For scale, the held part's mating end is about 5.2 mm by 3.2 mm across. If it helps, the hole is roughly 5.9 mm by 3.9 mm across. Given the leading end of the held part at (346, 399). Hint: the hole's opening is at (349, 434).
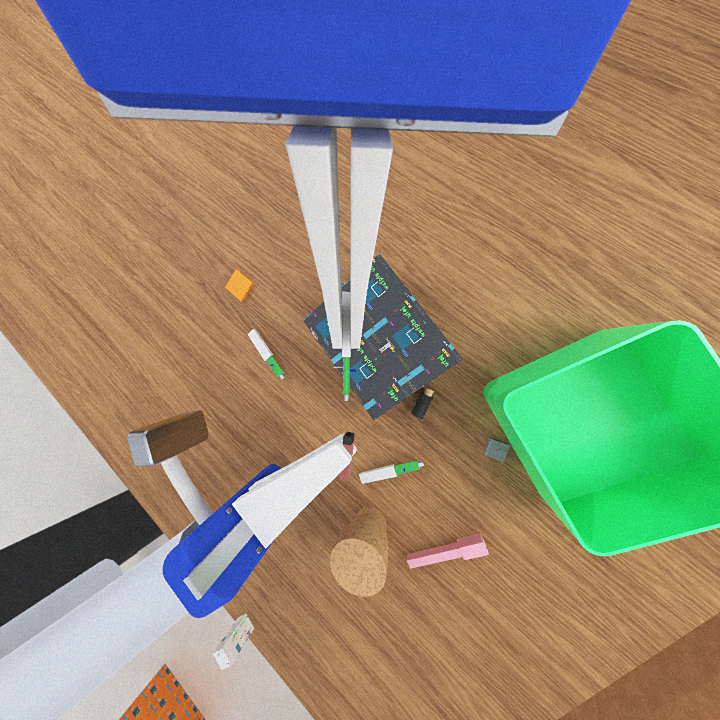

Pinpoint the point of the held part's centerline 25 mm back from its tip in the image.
(346, 366)
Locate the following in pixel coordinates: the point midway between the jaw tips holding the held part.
(346, 339)
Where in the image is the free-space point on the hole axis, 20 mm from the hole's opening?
(351, 409)
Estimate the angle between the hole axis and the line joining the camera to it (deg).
64 degrees
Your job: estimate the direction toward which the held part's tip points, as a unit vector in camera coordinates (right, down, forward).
[-0.01, 0.98, 0.19]
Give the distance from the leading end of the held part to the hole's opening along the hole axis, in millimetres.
29 mm
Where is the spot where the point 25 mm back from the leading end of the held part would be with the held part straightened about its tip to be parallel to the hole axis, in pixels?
(349, 366)
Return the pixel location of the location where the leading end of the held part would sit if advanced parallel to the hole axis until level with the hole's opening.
(343, 436)
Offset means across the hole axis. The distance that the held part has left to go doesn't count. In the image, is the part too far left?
Yes
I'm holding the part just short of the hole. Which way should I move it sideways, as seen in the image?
Right.
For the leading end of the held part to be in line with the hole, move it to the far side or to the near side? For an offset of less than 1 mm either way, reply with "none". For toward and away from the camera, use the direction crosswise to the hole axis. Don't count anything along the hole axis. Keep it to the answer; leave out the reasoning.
Far side
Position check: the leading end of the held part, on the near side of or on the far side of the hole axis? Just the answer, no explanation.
Near side
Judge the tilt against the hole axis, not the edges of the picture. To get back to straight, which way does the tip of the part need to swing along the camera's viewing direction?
Toward the camera
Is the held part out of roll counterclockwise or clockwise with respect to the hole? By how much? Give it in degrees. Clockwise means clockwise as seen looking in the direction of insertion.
Can't tell exactly from this view: probably between 30 degrees clockwise and 37 degrees counterclockwise. A closer look or another angle would help.
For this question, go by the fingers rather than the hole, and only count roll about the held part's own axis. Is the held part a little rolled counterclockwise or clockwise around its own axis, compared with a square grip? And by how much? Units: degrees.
Unclear from this view: somewhere between 13 degrees clockwise and 54 degrees counterclockwise. I'd look again from closer, or from another side.
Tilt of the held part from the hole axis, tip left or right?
Right
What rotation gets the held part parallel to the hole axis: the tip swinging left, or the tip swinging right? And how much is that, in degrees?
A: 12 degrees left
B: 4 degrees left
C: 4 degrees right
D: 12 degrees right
B
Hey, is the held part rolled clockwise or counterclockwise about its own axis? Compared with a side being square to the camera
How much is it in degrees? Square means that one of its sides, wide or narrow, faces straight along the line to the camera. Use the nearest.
Hard to tell from this view: probably between 58 degrees clockwise and 9 degrees counterclockwise. I'd look again from closer, or from another side.
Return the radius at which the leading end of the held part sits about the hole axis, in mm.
7 mm
